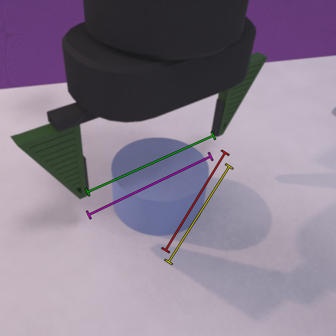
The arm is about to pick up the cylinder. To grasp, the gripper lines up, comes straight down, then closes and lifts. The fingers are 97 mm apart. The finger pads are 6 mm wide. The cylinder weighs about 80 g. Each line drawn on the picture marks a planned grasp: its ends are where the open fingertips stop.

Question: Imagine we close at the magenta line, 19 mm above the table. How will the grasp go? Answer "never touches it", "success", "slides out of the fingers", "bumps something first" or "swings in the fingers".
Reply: success
